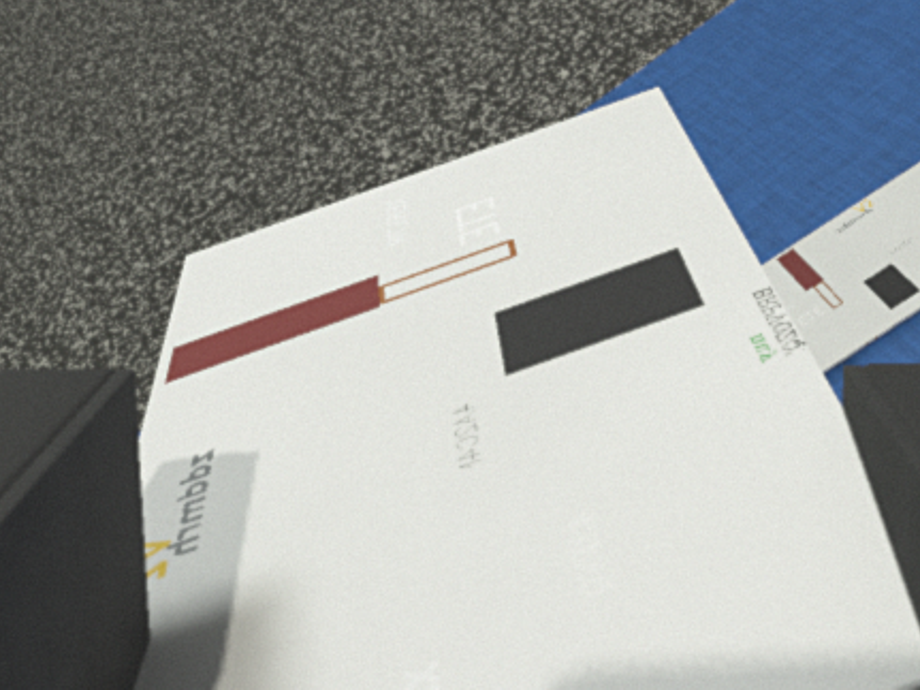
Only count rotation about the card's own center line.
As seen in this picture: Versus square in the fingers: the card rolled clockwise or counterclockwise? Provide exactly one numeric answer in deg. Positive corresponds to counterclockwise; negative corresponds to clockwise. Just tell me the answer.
19

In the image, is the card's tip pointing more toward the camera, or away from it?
away

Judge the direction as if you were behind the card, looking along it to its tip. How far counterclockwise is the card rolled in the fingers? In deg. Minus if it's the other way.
19

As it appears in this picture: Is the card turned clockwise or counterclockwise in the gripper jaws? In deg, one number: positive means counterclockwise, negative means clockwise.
19
